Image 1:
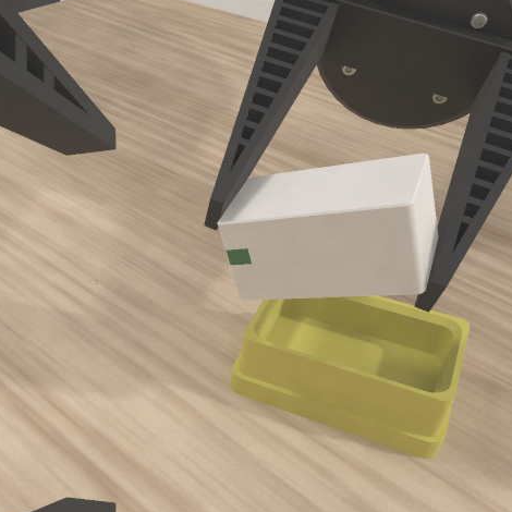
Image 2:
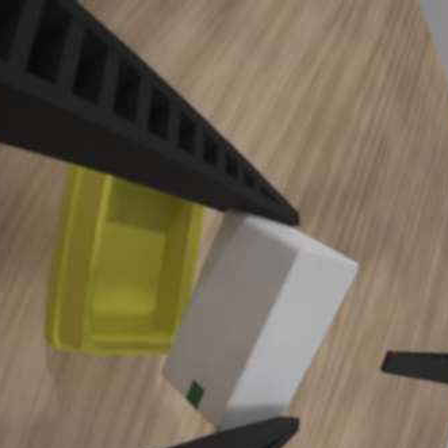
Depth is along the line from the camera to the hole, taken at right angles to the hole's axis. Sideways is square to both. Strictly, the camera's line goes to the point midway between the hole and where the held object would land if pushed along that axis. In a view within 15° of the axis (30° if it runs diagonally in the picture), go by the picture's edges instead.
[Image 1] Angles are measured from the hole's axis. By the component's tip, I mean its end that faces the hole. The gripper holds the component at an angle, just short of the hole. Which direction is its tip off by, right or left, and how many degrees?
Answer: Right, 21.1 degrees

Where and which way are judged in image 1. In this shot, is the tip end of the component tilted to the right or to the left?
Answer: It's tilted to the right.

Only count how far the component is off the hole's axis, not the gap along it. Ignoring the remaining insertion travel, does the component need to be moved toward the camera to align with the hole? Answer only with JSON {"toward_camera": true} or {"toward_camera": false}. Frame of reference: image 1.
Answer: {"toward_camera": false}

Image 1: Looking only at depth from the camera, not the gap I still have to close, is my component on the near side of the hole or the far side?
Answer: It's on the near side.

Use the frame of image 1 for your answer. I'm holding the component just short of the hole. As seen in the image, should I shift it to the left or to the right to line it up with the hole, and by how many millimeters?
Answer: To the right, 10.1 mm
